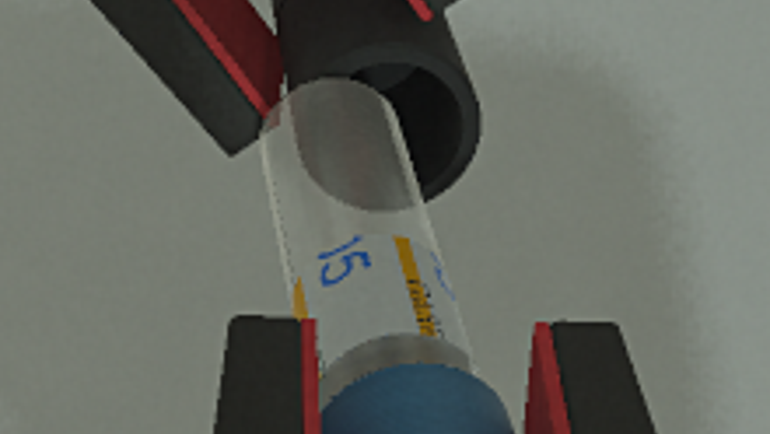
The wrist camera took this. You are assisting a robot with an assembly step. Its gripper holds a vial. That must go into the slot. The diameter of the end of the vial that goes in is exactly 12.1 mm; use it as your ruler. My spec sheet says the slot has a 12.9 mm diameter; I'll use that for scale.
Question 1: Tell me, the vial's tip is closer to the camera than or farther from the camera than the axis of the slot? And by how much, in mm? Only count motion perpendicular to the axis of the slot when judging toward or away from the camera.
Closer, 1.6 mm
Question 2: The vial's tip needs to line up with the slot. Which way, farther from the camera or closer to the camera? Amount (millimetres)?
Farther, 1.6 mm
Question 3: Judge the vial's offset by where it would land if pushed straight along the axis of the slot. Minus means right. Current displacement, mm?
5.2 mm
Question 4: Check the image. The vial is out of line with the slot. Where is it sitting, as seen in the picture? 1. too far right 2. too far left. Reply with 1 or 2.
2
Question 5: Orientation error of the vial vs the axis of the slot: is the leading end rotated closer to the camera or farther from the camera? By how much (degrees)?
Closer, 6.9 degrees
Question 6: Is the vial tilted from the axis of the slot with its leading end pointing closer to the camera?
Yes
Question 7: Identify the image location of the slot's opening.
x=389, y=130
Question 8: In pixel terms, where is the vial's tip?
x=328, y=132
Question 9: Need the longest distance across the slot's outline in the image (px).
148 px
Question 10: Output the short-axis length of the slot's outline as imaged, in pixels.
132 px
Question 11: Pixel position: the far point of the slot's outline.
x=405, y=194
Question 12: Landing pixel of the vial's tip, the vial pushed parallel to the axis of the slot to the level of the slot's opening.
x=327, y=128
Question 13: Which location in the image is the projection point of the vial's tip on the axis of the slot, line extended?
x=390, y=134
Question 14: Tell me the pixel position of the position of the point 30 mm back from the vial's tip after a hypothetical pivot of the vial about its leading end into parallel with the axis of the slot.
x=367, y=314
